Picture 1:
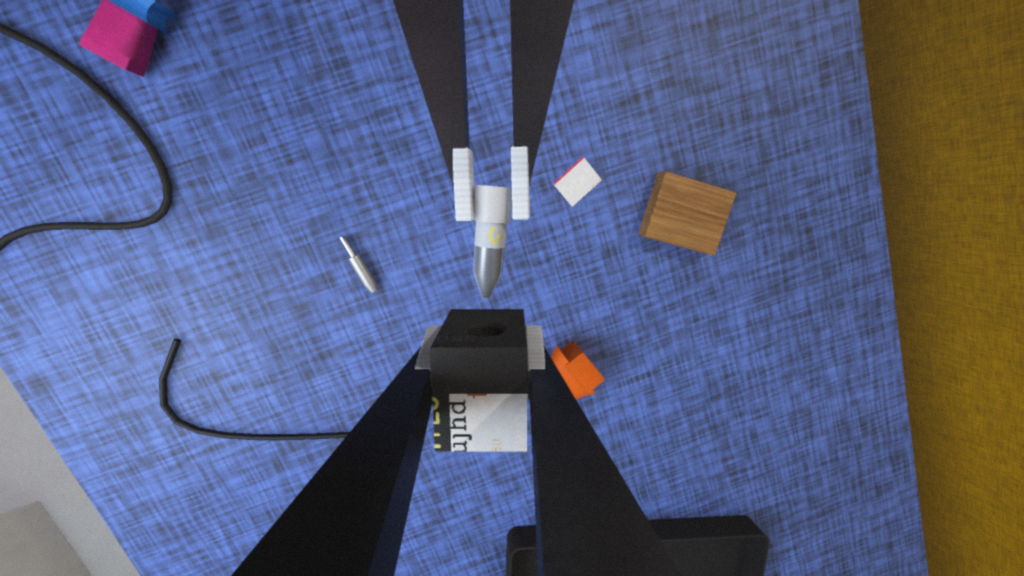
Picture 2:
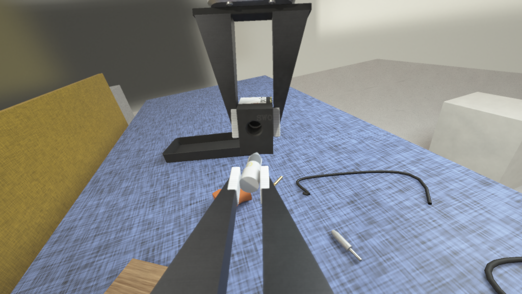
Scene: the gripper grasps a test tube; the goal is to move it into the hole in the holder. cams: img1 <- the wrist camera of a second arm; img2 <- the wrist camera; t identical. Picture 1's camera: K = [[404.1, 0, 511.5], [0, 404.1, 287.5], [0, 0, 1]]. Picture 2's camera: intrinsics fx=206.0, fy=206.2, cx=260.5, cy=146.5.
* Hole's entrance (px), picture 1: [485, 329]
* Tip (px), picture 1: [485, 299]
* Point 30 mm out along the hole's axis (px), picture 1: [484, 249]
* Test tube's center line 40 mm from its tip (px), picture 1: [492, 204]
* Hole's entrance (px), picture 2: [254, 128]
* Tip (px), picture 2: [256, 153]
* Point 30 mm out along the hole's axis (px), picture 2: [252, 143]
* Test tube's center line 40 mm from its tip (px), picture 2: [250, 179]
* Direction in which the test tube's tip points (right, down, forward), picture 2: [0.11, -0.46, 0.88]
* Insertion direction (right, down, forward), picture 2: [0.02, -0.47, 0.88]
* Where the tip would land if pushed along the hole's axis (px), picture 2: [256, 151]
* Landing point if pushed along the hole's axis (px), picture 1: [486, 311]

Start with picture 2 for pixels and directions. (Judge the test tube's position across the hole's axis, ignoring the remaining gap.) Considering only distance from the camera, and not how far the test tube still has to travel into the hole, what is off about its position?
It is too far from the camera

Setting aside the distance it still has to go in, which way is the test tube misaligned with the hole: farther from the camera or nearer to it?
Farther

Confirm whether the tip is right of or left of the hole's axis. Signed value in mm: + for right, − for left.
4.4

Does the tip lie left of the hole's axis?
No
